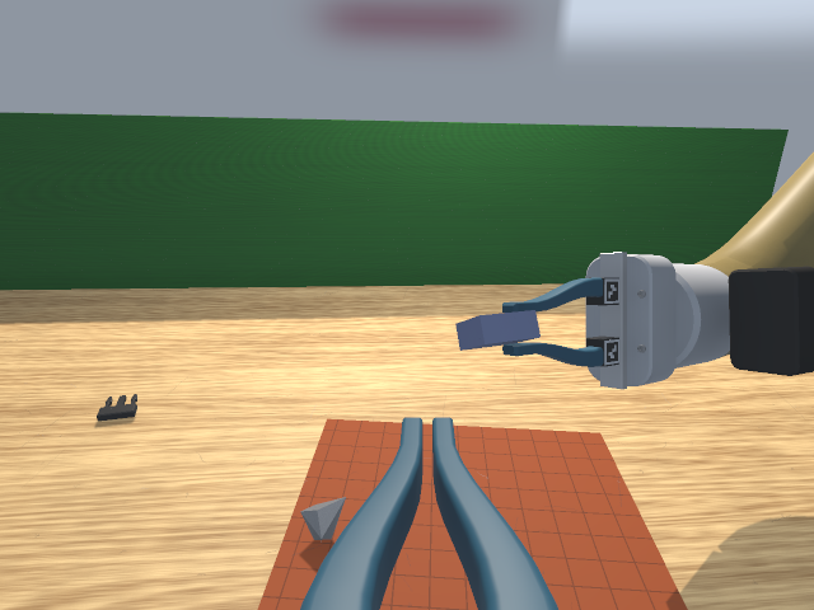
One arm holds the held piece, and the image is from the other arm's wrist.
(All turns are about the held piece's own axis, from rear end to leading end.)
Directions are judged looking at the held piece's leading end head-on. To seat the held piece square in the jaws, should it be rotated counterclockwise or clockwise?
Clockwise
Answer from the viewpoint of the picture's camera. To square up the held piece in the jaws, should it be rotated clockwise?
Yes
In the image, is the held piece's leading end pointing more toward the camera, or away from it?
Toward
